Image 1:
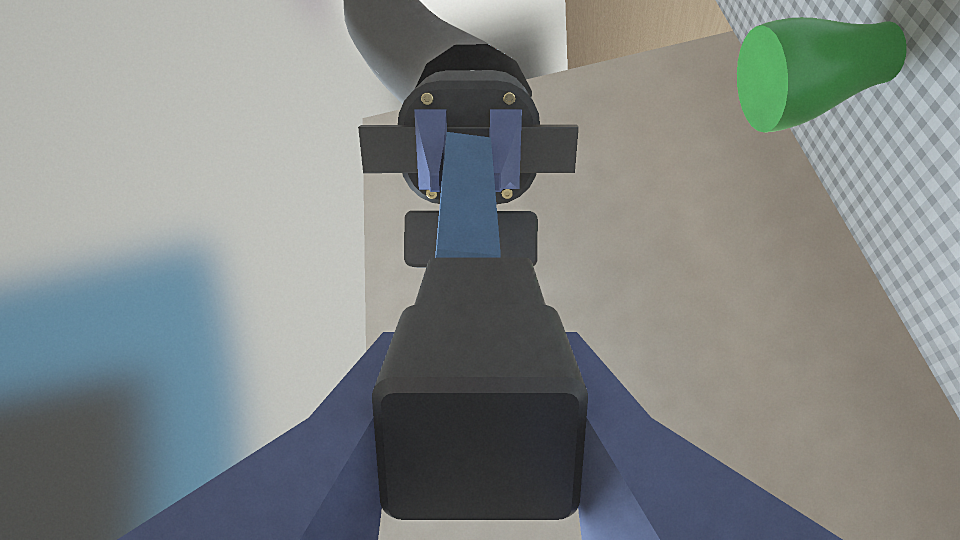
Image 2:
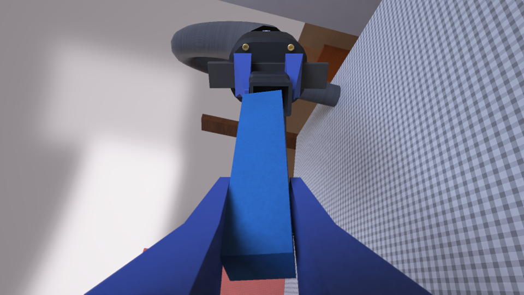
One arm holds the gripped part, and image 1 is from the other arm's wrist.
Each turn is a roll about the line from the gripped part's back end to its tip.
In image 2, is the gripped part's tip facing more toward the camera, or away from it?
away
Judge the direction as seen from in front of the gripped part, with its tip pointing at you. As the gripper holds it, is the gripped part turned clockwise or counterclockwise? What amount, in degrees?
8 degrees clockwise
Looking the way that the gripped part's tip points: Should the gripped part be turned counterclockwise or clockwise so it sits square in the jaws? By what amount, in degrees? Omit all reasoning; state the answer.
8 degrees clockwise
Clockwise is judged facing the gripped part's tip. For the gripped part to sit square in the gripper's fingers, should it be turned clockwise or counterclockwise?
counterclockwise
